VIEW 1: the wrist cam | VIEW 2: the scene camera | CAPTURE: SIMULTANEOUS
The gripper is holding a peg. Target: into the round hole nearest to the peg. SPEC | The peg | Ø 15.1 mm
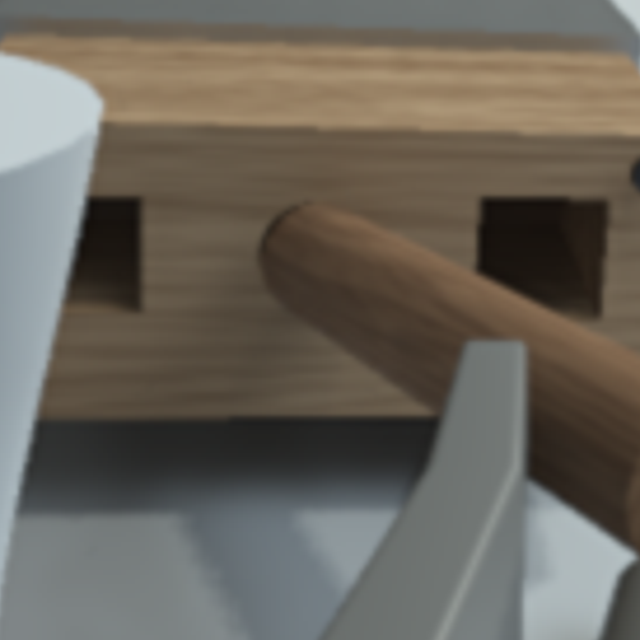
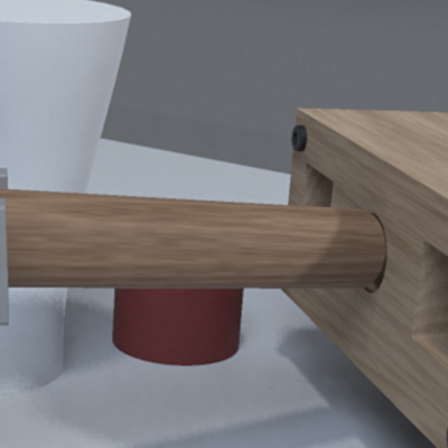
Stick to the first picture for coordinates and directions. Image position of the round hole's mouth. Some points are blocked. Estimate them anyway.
(314, 257)

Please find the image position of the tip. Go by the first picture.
(316, 259)

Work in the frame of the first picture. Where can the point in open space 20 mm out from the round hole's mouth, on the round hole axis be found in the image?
(314, 315)

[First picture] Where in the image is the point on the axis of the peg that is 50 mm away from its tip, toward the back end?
(485, 359)

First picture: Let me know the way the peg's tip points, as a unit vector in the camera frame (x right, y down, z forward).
[-0.48, -0.09, 0.87]

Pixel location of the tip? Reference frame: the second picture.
(357, 249)

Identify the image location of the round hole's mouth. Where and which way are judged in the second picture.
(370, 252)

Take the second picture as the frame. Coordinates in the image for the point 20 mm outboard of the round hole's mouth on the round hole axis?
(270, 253)

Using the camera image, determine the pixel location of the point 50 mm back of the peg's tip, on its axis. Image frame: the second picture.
(137, 242)

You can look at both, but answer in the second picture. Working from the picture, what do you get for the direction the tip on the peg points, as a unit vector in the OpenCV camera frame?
[0.77, -0.01, 0.64]

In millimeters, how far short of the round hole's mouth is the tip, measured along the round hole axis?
3 mm

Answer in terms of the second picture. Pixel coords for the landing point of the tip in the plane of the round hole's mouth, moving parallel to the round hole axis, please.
(371, 249)

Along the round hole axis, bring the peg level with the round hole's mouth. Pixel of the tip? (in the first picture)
(316, 251)

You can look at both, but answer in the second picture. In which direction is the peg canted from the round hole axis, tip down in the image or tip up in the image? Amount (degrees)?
Down, 1.5°

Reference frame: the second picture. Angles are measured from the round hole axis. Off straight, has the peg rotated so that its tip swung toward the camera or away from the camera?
Away from the camera

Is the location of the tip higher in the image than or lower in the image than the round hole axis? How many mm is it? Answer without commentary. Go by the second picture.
Higher, 1 mm

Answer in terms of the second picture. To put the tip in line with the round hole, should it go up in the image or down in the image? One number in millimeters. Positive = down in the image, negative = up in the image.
1

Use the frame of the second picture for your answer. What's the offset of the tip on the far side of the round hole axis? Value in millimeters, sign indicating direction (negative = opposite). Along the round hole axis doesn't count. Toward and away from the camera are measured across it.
0

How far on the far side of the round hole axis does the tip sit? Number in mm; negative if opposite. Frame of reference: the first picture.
-1

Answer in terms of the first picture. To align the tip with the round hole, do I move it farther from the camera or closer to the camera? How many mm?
Farther, 1 mm
